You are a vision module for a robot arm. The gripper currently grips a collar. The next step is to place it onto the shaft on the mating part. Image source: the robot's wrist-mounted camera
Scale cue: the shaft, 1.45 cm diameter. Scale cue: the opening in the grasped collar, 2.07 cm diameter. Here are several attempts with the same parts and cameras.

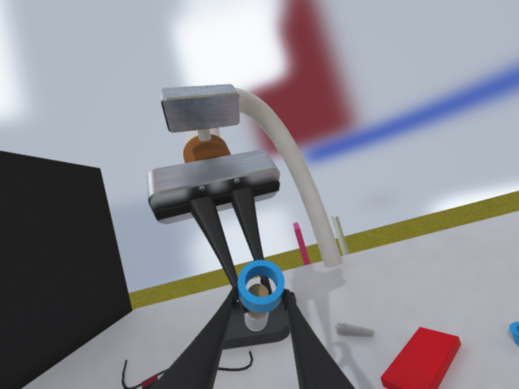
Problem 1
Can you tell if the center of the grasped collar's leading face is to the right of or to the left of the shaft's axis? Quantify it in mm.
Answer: 1.8 mm right
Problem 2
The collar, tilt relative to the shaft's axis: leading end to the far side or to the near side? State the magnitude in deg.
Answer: 4 degrees to the near side
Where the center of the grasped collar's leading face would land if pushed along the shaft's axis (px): x=260, y=293

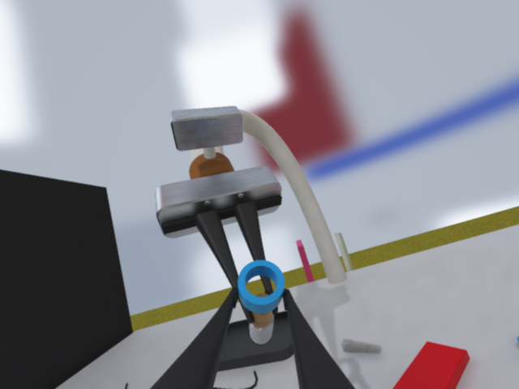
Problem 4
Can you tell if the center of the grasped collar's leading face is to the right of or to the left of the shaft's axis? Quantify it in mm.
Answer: 1.6 mm left
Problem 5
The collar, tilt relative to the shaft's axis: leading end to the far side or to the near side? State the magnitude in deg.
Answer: 0 degrees
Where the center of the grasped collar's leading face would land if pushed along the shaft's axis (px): x=260, y=299
